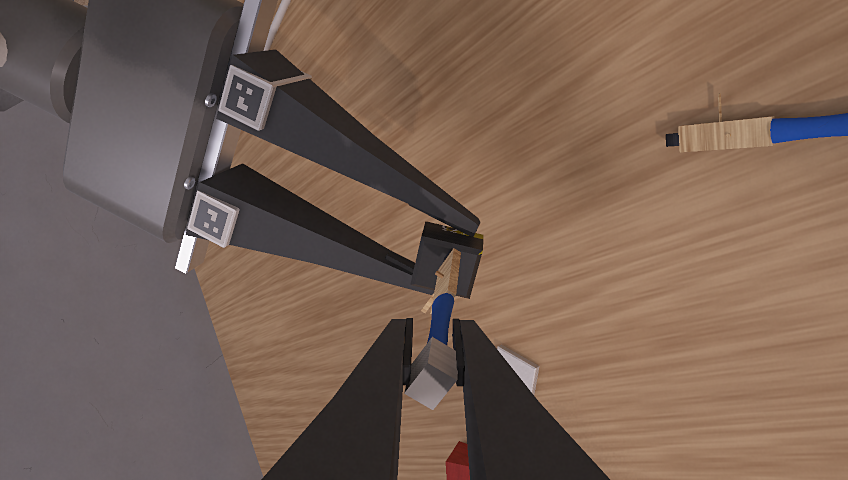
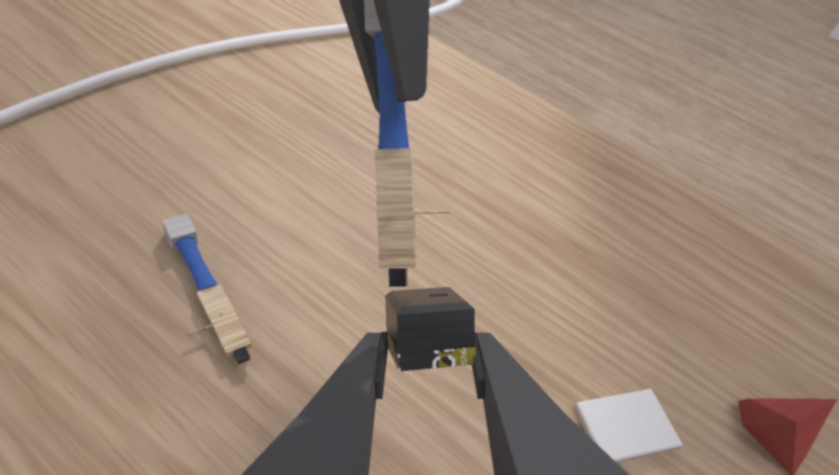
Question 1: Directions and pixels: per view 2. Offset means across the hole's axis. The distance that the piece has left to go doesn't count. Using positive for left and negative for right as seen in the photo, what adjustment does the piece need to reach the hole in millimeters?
-10 mm
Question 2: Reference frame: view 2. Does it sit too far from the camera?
No.
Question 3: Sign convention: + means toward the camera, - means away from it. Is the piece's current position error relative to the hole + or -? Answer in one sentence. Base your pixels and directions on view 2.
The error is +.
